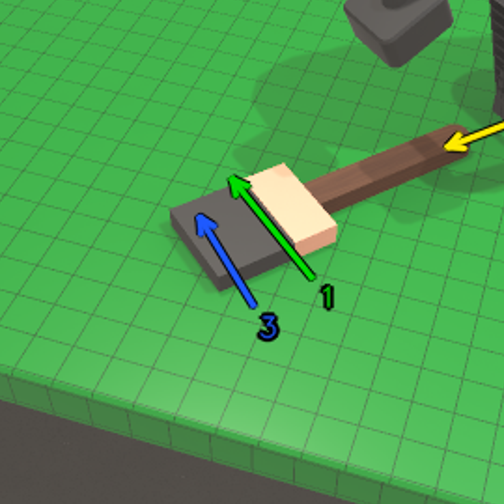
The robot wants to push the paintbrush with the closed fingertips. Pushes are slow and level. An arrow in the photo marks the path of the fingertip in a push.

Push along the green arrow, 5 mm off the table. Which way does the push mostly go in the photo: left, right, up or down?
up

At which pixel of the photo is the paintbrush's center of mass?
(306, 203)

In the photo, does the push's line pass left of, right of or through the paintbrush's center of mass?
Left of it

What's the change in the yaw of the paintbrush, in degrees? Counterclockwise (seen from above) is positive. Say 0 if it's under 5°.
-38
